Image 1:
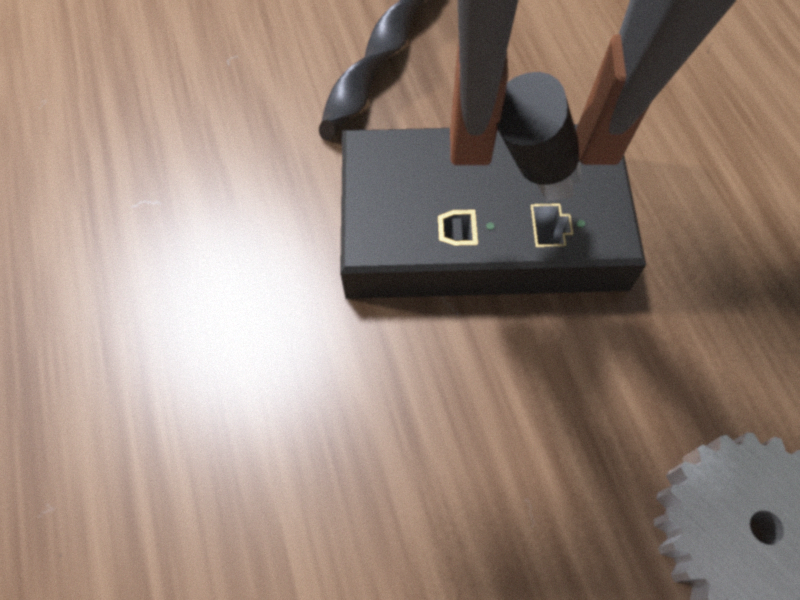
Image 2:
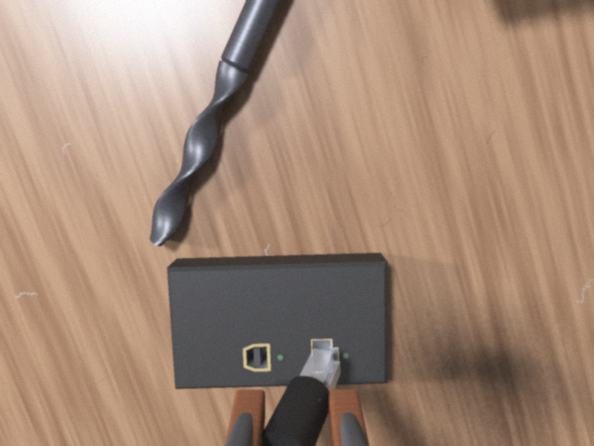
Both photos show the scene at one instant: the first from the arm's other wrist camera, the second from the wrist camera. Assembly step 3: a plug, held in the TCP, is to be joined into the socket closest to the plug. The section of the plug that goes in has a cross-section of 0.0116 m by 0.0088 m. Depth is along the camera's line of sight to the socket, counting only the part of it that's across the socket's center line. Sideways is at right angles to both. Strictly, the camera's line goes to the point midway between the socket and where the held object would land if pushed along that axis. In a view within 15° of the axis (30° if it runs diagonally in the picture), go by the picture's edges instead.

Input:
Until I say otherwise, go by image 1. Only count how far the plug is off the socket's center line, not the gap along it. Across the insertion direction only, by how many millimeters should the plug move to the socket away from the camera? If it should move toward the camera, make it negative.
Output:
-4 mm
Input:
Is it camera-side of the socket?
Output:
No.
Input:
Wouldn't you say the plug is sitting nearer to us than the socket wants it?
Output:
No
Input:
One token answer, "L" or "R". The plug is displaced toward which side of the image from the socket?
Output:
L
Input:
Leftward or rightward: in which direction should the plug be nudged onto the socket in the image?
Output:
Rightward
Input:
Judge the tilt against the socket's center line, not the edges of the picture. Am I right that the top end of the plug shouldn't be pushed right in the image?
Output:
No
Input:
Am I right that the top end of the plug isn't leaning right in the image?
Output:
Yes
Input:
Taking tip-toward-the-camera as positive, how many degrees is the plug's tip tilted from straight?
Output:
-21 degrees
